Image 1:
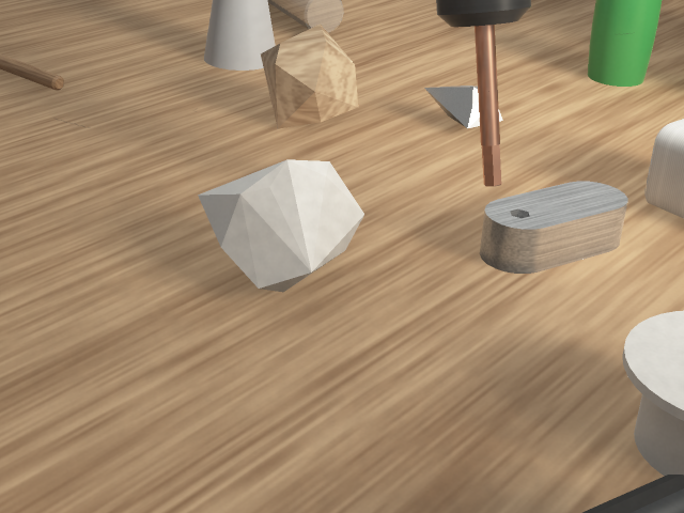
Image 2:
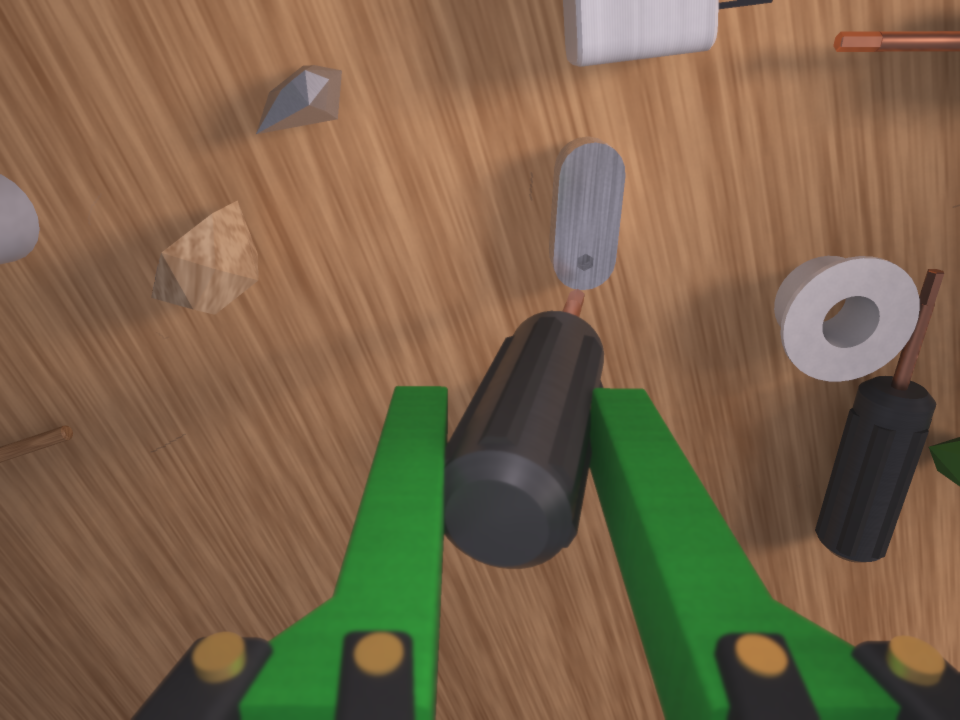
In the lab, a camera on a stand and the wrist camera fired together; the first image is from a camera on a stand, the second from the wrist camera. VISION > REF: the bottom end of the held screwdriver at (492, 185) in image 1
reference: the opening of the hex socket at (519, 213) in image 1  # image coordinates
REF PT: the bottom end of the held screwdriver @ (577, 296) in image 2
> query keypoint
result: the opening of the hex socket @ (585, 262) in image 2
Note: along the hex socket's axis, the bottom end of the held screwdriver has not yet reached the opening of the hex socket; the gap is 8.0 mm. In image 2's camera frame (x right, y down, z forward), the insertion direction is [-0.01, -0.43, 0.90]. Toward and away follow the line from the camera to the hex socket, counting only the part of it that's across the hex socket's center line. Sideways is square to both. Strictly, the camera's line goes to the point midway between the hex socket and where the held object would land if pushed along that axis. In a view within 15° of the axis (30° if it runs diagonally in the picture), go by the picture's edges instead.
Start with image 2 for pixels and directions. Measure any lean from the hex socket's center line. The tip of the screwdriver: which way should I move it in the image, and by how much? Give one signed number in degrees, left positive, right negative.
13°

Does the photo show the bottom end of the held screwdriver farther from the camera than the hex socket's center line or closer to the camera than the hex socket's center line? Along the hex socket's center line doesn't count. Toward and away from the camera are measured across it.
farther

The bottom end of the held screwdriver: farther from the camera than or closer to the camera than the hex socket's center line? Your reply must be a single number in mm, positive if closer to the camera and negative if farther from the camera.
-5.1

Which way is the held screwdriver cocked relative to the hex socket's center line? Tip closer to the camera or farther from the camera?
farther

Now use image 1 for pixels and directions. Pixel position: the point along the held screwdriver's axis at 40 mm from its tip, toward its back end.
(484, 16)

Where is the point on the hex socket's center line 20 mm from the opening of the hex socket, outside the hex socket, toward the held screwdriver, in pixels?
(530, 138)

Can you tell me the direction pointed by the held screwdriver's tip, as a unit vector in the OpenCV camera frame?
[0.09, 0.96, 0.27]

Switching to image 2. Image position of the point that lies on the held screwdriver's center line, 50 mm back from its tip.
(550, 371)

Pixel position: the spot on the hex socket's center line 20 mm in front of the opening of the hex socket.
(597, 285)

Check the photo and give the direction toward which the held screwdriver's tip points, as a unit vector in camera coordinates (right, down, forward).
[0.25, -0.41, 0.88]

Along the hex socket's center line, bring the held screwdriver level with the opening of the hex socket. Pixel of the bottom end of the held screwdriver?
(573, 286)

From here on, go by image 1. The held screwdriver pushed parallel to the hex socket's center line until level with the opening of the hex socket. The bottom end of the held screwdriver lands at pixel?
(489, 214)
